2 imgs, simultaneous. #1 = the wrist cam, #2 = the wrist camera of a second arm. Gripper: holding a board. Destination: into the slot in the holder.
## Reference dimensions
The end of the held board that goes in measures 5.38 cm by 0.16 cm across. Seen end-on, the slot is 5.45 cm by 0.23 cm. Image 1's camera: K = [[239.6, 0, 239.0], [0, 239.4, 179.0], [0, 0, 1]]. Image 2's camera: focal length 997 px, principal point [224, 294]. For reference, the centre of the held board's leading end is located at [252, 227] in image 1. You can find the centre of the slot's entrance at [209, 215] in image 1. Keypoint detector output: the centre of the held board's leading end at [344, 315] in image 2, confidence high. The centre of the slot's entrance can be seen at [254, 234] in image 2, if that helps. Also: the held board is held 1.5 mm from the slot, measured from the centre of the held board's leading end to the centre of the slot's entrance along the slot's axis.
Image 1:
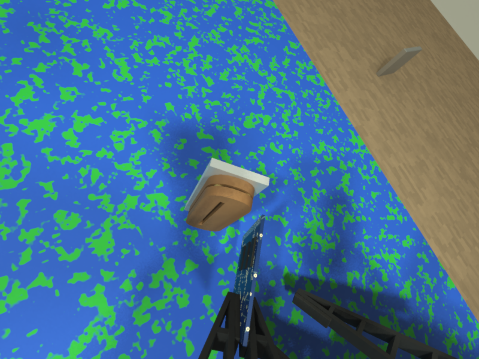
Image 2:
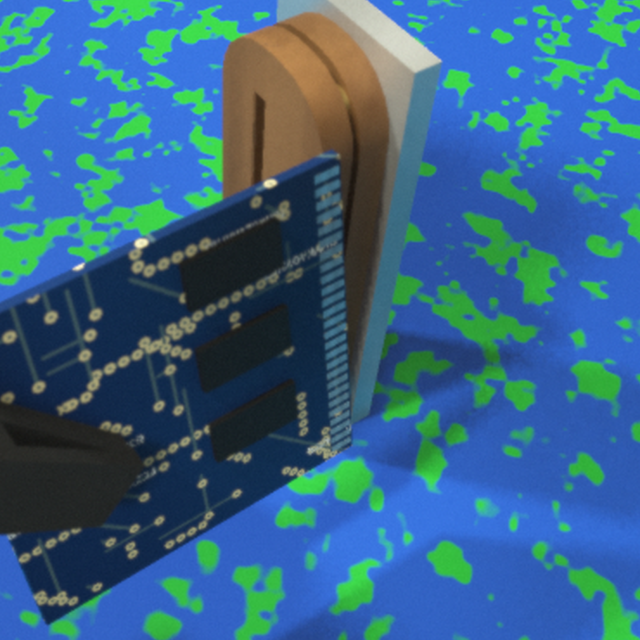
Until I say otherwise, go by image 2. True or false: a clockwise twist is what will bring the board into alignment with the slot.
True
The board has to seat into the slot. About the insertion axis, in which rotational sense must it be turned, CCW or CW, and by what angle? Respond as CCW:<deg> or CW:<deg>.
CW:11
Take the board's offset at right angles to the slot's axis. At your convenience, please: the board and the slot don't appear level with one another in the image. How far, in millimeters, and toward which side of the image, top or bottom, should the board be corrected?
Toward the top, 17 mm
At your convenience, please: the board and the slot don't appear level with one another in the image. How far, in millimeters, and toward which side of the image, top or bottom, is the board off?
Toward the bottom, 17 mm
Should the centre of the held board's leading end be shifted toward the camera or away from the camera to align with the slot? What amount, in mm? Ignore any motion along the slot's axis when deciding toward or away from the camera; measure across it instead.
away, 20 mm
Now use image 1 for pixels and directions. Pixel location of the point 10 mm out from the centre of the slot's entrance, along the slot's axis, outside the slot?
[205, 232]
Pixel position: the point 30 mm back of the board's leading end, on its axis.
[243, 283]
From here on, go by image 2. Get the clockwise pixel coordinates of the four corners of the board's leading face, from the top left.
[333, 153], [341, 159], [352, 442], [346, 436]
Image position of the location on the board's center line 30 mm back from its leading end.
[156, 415]
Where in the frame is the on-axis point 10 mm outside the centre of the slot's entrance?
[200, 259]
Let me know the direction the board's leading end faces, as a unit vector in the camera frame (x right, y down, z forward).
[0.84, -0.42, 0.34]
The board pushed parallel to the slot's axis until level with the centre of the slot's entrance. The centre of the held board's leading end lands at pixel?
[352, 310]
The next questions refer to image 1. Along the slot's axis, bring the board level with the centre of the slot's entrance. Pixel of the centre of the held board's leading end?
[252, 224]
